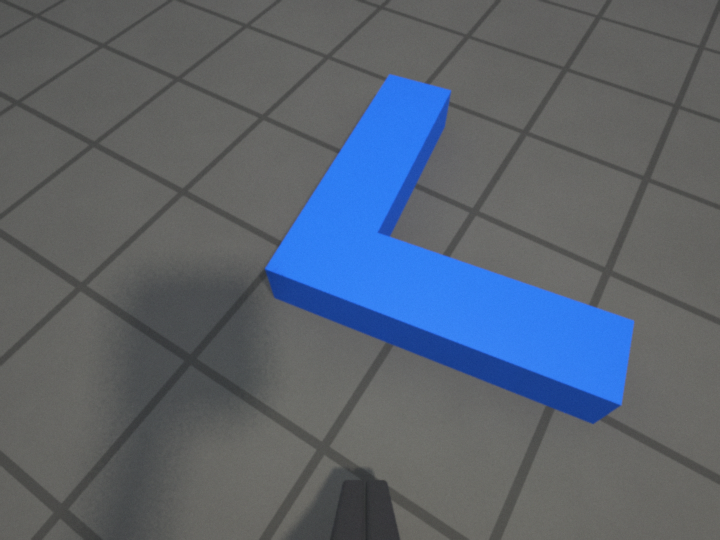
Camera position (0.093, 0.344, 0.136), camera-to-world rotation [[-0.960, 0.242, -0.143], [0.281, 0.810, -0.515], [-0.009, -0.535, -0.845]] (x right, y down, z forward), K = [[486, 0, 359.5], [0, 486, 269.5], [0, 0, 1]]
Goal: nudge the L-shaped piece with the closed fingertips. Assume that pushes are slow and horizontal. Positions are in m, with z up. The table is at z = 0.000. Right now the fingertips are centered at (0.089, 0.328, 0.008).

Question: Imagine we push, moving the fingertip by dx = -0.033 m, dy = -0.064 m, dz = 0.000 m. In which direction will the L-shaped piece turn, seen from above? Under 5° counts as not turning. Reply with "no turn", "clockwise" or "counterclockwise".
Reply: no turn

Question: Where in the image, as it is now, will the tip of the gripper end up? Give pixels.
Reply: (407, 252)

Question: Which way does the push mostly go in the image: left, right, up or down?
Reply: up

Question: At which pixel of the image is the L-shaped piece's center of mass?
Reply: (412, 239)

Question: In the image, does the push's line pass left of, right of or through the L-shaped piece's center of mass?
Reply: Through it
